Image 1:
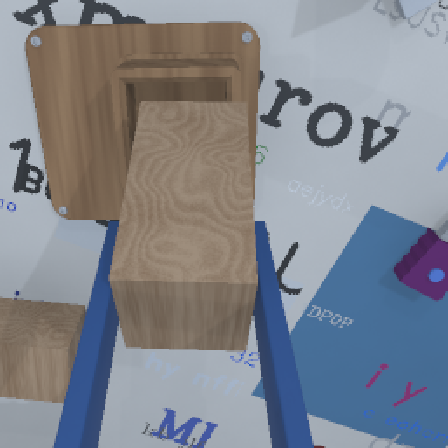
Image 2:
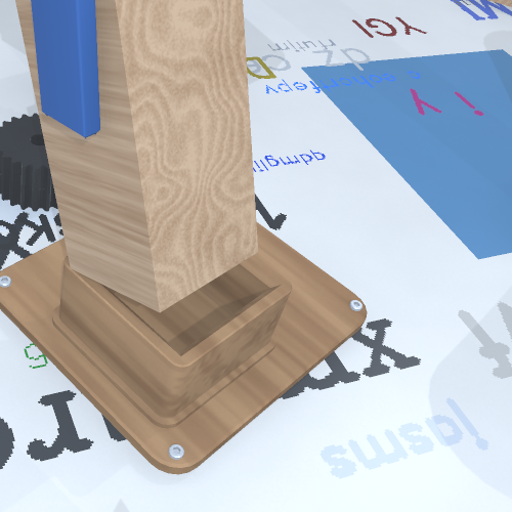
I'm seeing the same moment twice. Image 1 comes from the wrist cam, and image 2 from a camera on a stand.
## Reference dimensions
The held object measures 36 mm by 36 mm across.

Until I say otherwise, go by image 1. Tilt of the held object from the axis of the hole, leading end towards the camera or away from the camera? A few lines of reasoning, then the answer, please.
If it were straight, the held object would be seen about 17° from end-on
It's seen about 39° from end-on
Its tail end leans 39 - 17 = 22° away from the camera, so its leading end points towards the camera
Answer: Towards
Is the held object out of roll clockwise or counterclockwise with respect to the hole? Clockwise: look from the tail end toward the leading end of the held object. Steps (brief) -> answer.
Across its leading end, its midline runs from (145, 141) to (242, 143)
Matched to the hole, that would run from (145, 143) to (242, 142)
So it's rolled about 2° clockwise
Answer: Clockwise
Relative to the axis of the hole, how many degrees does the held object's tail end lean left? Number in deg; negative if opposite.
-5
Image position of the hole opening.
(176, 133)
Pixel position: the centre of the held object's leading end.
(193, 142)
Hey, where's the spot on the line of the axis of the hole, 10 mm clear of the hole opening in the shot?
(174, 140)
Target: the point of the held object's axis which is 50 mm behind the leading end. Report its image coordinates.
(188, 248)
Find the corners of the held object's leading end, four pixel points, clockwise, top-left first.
(141, 100), (246, 102), (239, 179), (149, 177)
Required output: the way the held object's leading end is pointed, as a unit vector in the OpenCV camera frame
[0.04, -0.76, 0.65]
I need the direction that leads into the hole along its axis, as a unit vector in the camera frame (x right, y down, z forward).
[0.05, -0.46, 0.89]
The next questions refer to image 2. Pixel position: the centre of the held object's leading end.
(162, 260)
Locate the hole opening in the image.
(179, 272)
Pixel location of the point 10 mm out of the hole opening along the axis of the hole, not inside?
(185, 247)
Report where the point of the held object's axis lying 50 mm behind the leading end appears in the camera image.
(138, 78)
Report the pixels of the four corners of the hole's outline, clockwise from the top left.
(85, 261), (178, 210), (272, 283), (180, 347)
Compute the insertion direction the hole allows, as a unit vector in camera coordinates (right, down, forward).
[-0.12, 0.70, 0.70]
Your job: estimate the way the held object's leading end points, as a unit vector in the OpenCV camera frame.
[0.14, 0.87, 0.48]
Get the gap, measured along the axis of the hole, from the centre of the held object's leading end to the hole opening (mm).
7.6 mm
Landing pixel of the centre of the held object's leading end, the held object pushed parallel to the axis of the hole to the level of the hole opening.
(158, 279)
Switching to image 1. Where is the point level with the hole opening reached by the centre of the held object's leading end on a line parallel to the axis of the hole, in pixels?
(194, 137)
